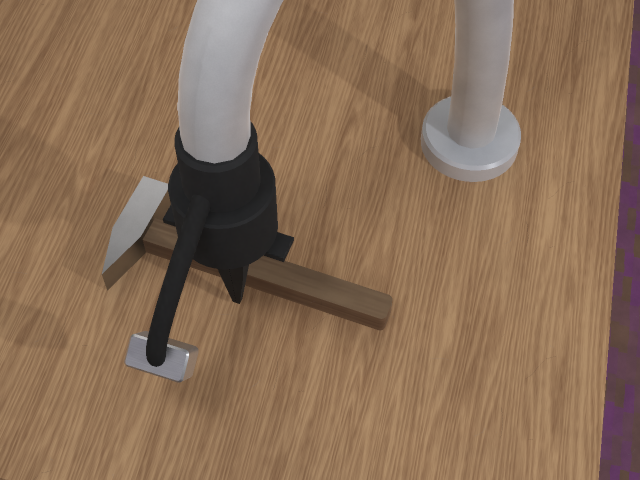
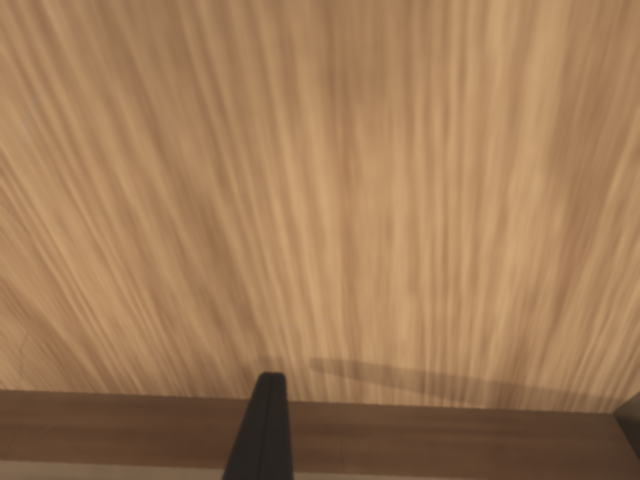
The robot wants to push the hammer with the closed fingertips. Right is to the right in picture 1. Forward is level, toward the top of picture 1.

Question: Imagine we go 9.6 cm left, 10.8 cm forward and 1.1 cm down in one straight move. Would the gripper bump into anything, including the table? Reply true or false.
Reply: true
